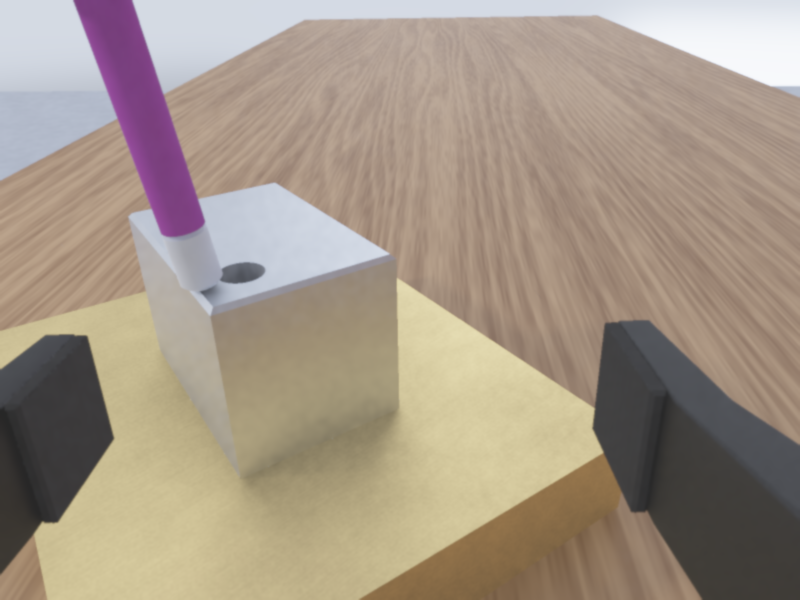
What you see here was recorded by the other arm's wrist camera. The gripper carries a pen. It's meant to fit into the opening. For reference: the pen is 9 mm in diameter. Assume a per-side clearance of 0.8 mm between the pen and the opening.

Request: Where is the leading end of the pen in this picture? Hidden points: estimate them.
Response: (202, 282)
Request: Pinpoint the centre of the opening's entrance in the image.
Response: (241, 272)
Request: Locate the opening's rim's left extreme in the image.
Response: (216, 276)
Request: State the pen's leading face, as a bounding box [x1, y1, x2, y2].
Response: [186, 273, 219, 291]
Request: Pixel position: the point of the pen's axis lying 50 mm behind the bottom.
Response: (115, 35)
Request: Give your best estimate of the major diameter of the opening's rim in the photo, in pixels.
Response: 49 px
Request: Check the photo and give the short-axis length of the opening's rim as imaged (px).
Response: 21 px
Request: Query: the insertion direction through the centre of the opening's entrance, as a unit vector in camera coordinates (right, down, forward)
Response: [0.02, 0.88, 0.48]
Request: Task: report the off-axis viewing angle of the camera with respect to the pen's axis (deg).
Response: 63 degrees
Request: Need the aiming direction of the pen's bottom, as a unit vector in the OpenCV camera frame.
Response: [0.13, 0.83, 0.54]
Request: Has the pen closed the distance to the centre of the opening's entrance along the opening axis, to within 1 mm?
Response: Yes
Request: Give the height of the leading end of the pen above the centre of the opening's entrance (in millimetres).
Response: 1 mm
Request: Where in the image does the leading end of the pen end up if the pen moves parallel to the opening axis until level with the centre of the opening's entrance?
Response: (203, 285)
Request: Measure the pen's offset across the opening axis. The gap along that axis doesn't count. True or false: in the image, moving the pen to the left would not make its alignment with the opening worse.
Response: False
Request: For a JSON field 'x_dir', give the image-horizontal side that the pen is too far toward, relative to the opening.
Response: left
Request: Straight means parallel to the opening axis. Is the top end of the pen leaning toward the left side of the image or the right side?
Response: Left side
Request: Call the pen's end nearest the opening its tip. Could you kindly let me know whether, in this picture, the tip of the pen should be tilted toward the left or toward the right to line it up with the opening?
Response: The tip should be tilted toward the left.
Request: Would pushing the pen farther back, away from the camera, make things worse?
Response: No
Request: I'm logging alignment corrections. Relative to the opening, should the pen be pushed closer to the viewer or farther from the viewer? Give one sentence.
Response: It should be pushed farther from the viewer.
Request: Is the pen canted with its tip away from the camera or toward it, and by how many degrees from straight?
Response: Tip away from the camera, 2°
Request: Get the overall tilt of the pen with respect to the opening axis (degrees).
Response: 8 degrees
